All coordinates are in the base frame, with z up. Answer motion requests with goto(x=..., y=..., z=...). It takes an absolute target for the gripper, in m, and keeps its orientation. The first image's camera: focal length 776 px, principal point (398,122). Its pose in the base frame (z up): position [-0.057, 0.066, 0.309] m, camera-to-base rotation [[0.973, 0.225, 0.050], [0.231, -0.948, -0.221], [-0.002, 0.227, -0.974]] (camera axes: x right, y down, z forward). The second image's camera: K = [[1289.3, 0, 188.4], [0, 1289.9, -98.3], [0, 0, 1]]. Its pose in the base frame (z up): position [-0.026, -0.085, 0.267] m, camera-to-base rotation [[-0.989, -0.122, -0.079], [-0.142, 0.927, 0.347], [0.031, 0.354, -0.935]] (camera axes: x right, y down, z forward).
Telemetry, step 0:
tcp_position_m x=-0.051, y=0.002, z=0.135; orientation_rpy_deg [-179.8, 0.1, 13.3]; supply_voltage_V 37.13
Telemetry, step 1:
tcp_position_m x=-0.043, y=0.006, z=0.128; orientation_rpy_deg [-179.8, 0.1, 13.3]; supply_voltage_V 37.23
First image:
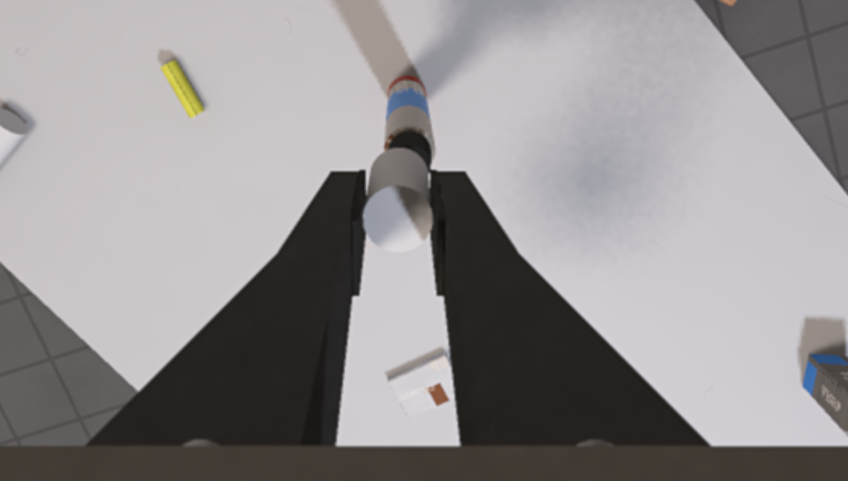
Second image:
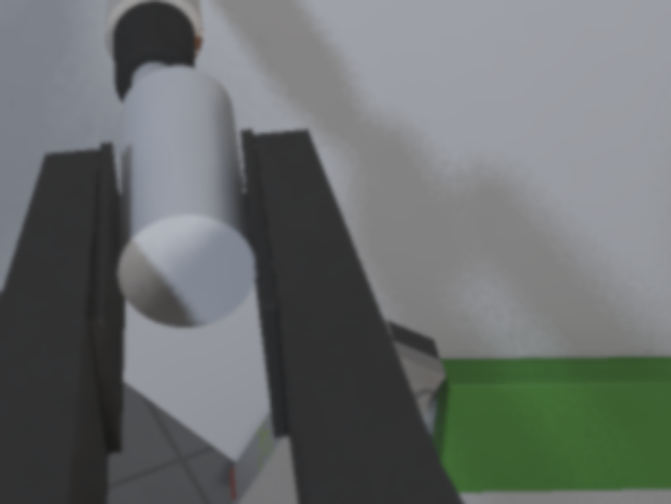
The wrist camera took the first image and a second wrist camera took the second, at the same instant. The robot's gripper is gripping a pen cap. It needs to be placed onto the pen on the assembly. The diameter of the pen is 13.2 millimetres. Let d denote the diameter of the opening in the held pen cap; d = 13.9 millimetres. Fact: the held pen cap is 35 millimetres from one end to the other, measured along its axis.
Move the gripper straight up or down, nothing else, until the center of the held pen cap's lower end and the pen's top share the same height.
goto(x=-0.043, y=0.006, z=0.128)
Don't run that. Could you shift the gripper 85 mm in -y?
goto(x=-0.043, y=-0.079, z=0.128)
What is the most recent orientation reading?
[-179.8, 0.1, 13.3]
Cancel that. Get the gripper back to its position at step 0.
goto(x=-0.051, y=0.002, z=0.135)
